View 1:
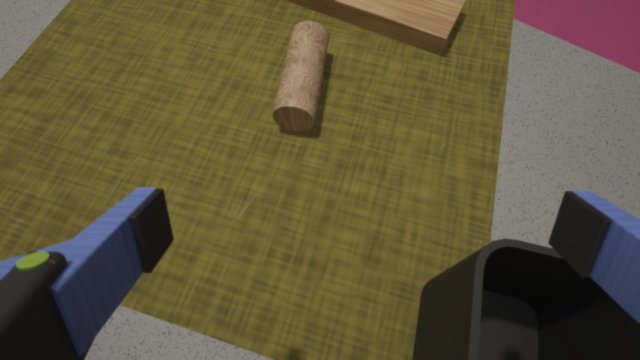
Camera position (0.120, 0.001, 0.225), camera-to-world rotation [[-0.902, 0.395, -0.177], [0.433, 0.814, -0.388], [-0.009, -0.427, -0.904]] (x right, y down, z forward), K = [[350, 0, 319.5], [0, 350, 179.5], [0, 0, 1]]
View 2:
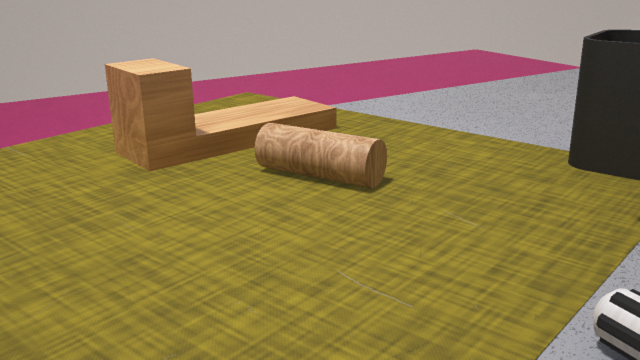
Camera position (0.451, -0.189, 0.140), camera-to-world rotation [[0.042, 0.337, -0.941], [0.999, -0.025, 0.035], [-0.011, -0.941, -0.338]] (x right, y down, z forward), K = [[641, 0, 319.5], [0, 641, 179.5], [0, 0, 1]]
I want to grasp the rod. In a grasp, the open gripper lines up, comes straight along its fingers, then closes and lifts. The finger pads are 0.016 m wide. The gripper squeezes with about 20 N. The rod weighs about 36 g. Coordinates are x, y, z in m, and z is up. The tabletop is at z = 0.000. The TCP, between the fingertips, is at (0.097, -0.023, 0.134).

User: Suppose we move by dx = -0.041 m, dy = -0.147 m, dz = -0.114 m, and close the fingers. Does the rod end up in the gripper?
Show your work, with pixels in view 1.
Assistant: Open fingertips: (230, 76) and (370, 77)
Their height above the table: 0.020 m
Way in: clear.
The fingers overlap it by 0.026 m from their tips.
Width at the pads: 0.031 m
Once gripped, the pads press on it about 10° from head-on.
Weight: about 36 g
Center of mass: (302, 75)
The pads can hold that.
Answer: Yes.
